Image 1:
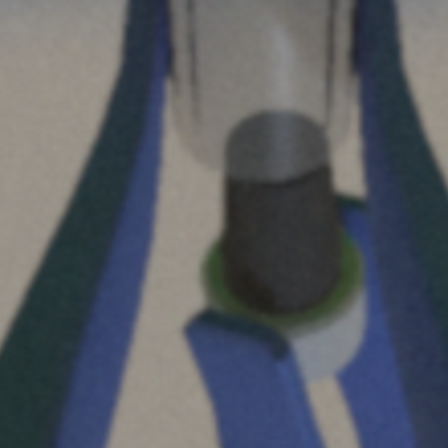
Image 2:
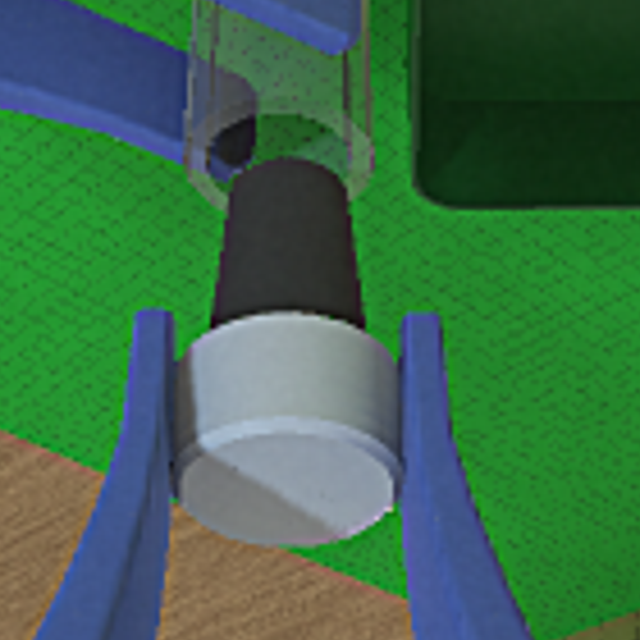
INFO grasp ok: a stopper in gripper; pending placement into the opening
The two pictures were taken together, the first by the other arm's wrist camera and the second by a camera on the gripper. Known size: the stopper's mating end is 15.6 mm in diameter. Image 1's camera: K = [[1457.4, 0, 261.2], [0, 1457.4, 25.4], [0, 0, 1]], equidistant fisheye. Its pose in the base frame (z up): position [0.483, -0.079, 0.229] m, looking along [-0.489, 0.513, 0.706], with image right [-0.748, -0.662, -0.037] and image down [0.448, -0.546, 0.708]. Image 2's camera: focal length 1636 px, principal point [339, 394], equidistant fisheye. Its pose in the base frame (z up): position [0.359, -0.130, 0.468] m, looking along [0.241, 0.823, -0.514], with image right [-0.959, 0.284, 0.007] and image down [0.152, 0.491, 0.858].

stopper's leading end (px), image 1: [277, 147]
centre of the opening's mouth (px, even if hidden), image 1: [262, 113]
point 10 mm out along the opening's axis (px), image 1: [262, 168]
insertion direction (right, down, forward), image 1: [-0.01, -0.72, -0.70]
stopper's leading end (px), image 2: [288, 199]
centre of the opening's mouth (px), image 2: [278, 162]
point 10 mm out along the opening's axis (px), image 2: [278, 233]
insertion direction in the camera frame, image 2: [-0.02, -0.83, 0.55]
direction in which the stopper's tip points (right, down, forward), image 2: [-0.01, -0.81, 0.58]
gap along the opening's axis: 6 mm
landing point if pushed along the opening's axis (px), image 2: [288, 154]
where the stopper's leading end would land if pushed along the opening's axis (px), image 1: [277, 111]
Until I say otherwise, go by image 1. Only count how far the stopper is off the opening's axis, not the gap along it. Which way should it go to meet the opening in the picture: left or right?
Left
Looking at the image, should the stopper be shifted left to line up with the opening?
Yes
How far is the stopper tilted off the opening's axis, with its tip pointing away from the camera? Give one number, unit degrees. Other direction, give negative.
1.3
